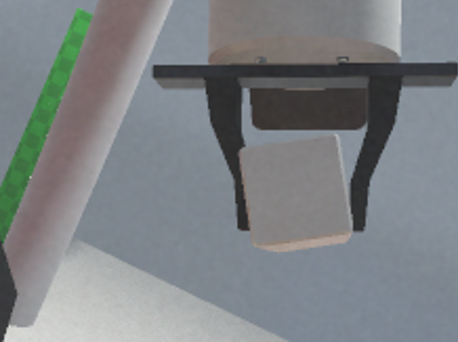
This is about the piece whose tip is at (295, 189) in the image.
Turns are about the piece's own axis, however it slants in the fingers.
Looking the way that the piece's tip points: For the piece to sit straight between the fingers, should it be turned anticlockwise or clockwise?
anticlockwise
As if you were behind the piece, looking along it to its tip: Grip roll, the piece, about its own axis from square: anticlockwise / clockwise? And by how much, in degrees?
clockwise, 9 degrees
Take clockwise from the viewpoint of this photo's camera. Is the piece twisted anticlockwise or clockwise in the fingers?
anticlockwise
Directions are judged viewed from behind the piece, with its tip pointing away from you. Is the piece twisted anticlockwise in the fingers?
no
